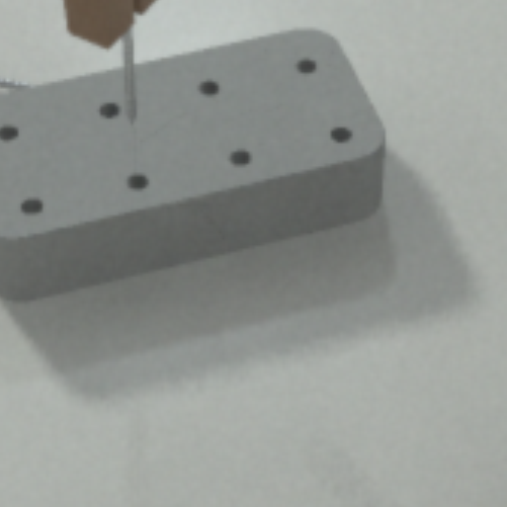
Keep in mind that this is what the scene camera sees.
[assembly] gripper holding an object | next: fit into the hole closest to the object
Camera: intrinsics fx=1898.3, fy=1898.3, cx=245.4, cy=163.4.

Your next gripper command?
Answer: Move the object 0.9 mm further from the camera. Then guide it straight in.
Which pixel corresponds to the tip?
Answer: (132, 125)
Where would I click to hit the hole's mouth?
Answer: (137, 182)
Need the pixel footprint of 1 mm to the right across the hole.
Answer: 4.5
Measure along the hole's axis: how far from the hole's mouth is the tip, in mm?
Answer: 18.4 mm
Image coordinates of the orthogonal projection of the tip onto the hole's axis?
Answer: (133, 122)
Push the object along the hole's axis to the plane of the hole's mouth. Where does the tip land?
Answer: (136, 185)
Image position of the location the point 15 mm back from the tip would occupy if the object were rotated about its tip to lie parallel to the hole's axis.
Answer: (128, 73)
